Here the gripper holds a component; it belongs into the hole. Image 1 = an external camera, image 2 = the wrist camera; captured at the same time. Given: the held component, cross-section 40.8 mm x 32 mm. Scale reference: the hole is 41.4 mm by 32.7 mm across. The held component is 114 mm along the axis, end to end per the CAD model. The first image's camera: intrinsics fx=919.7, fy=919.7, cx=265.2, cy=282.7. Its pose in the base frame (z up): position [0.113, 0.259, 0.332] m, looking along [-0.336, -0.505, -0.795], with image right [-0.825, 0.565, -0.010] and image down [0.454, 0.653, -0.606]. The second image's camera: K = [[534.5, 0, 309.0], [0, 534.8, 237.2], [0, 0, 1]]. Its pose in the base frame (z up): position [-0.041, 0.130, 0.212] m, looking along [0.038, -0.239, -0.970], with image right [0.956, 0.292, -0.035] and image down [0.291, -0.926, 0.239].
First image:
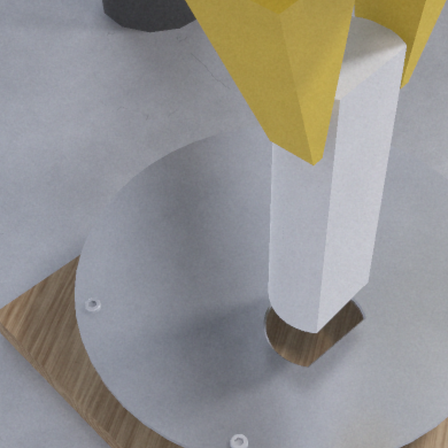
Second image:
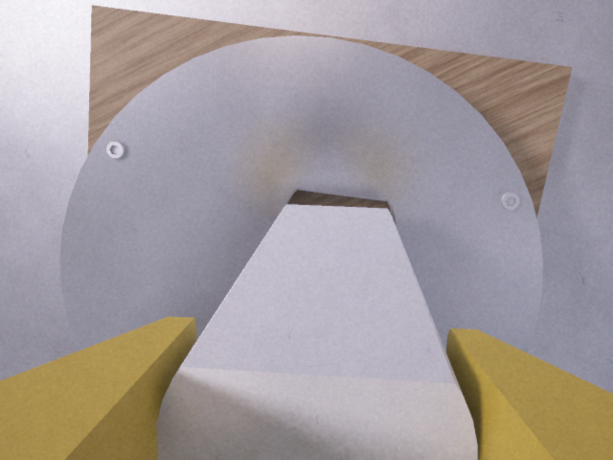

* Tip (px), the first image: [319, 291]
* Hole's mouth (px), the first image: [315, 324]
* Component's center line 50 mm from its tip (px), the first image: [328, 204]
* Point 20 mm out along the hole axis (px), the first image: [317, 295]
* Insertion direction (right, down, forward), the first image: [0.01, 0.61, 0.80]
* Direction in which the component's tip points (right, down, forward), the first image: [-0.02, 0.63, 0.78]
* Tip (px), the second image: [335, 240]
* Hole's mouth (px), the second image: [337, 227]
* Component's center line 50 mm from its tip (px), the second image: [330, 290]
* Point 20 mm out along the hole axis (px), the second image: [338, 240]
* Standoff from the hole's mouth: 21.4 mm
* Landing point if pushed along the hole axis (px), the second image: [334, 226]
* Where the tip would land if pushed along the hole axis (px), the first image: [317, 322]
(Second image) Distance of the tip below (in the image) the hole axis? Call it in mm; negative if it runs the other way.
-0.3
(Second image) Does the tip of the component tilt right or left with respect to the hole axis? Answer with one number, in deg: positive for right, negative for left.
+2
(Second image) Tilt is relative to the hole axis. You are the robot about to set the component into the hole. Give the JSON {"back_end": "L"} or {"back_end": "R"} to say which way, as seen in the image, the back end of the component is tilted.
{"back_end": "L"}
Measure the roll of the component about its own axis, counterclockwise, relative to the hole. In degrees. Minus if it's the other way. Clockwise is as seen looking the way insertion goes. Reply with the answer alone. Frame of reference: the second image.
+6
